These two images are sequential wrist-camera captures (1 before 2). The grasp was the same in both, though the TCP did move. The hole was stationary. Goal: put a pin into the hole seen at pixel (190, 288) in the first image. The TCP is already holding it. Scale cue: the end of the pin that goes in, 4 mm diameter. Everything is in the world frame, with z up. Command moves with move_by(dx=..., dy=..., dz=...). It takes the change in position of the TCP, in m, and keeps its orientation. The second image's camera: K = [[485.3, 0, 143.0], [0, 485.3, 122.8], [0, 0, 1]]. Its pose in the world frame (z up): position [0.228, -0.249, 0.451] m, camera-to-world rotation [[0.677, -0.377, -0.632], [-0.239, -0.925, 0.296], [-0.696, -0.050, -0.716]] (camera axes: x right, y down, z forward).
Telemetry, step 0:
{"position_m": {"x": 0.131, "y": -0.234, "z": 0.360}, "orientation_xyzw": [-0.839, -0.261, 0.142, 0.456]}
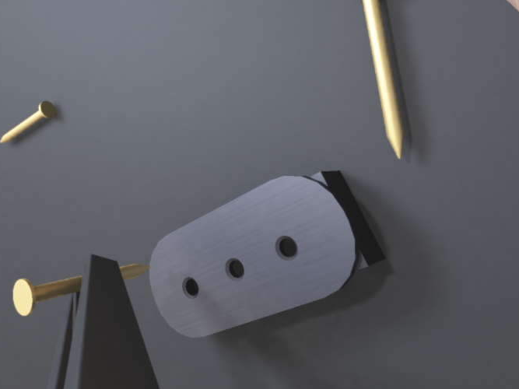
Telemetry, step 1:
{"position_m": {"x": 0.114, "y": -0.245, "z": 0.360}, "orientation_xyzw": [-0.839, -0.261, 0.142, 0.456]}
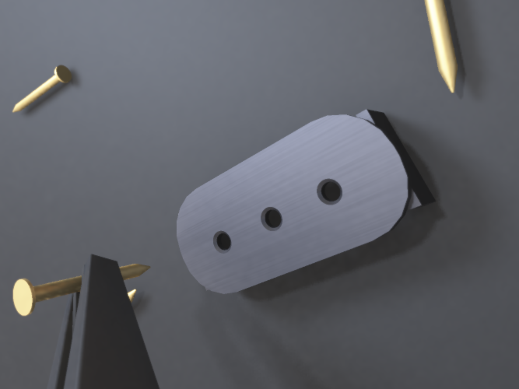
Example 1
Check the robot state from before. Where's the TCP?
{"x": 0.114, "y": -0.245, "z": 0.360}
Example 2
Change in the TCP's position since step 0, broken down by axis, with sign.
{"x": -0.017, "y": -0.011, "z": 0.000}
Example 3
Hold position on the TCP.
move_by(dx=0.000, dy=0.000, dz=0.000)
